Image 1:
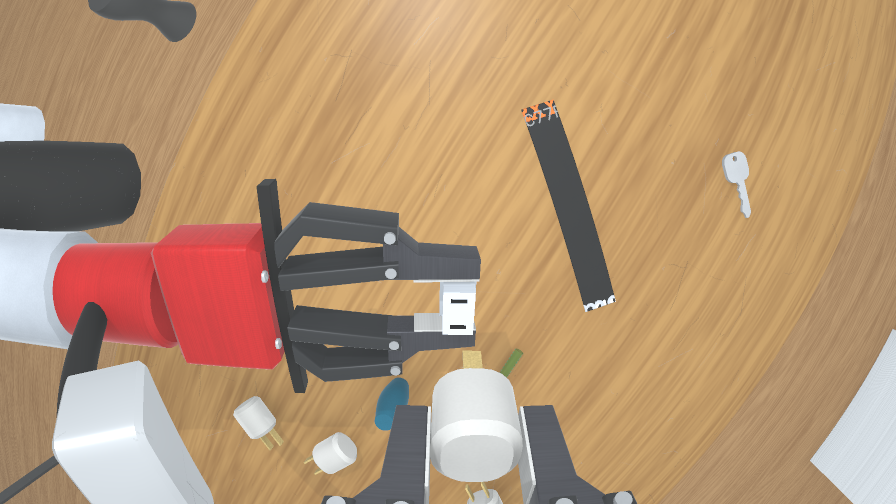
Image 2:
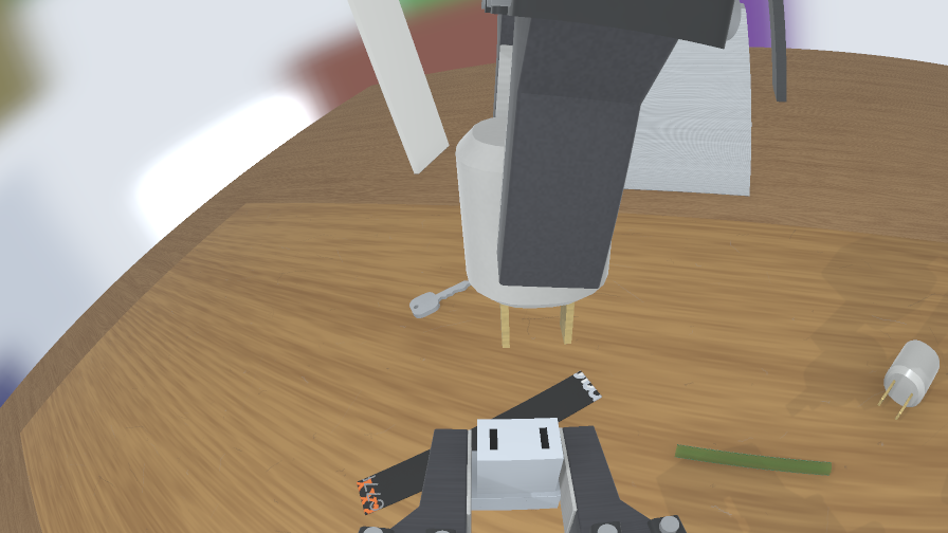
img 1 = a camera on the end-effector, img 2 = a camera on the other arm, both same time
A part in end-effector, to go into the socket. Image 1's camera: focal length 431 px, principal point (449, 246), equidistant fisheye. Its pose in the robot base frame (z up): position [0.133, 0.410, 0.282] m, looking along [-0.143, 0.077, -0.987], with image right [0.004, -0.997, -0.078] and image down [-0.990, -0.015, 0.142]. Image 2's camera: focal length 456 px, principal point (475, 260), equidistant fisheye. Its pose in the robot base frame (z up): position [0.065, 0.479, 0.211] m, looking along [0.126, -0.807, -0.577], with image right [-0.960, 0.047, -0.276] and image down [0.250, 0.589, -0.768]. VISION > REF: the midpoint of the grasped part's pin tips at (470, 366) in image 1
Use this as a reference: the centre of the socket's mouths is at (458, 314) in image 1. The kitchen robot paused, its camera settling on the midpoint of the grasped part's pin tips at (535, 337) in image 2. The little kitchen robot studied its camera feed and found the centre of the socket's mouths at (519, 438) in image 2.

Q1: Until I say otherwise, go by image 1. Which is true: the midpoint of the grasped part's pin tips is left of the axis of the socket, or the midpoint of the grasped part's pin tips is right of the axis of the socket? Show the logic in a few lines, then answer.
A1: Leading end at (470, 366), socket at (458, 314)
Gap along the axis ≈ 30.9 mm
Pushed straight in, it lands at (467, 318)
Its miss has a component of 8.3 px right
Scale that way ≈ 2.42 px/mm
Offset = 8.3 / 2.42 = 3.4 mm
Answer: Right
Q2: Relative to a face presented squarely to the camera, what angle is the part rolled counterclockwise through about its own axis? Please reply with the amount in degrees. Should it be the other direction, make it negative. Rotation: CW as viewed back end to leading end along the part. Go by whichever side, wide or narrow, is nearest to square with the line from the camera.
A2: -6
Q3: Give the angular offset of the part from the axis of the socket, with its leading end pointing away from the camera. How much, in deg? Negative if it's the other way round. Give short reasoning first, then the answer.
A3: If it were straight, the part would be seen about 41° from end-on
It's seen about 37° from end-on
Its back end leans 41 - 37 = 4° towards the camera, so its leading end points away from the camera
Answer: +4
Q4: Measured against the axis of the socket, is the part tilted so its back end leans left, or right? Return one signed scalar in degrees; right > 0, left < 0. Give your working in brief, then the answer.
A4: Leading end at (470, 366)
30 mm back along its center line: (474, 425)
If it were straight, that would be at (475, 429)
The difference has a component of 0.3 px left
At about 3.35 px/mm, that's 0.3 / 3.35 = 0.1 mm
Its back end leans asin(0.1 / 30) = 0° that way
Answer: 0
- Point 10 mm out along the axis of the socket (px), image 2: (521, 413)
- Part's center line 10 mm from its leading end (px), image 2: (536, 299)
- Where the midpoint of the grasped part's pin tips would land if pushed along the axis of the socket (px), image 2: (525, 427)
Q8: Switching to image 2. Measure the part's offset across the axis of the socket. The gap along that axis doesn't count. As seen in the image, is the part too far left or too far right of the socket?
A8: Too far right
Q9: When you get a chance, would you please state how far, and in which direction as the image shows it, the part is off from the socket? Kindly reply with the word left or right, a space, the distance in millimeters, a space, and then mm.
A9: right 1.2 mm
